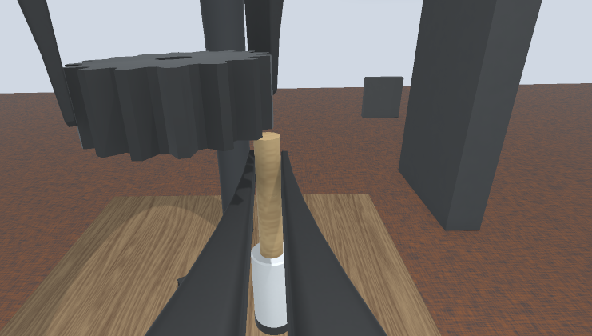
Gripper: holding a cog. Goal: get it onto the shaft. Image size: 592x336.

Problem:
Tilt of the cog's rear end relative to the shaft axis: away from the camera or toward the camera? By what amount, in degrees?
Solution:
0.0 degrees
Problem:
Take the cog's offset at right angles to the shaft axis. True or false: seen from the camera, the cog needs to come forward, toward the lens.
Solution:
False
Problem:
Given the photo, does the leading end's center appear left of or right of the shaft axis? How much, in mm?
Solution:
Left, 27 mm
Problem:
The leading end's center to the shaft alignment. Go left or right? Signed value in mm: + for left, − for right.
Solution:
-27
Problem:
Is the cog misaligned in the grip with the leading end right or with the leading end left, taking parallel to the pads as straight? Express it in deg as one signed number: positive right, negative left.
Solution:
0.0
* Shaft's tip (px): (266, 136)
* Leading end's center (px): (182, 127)
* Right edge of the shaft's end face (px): (279, 135)
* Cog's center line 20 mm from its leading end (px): (173, 58)
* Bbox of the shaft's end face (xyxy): [253, 132, 279, 140]
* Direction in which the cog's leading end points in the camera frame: [0.04, 0.93, 0.35]
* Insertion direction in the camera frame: [0.04, 0.94, 0.35]
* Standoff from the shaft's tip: 10 mm
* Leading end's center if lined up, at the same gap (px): (265, 109)
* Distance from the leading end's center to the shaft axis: 32 mm
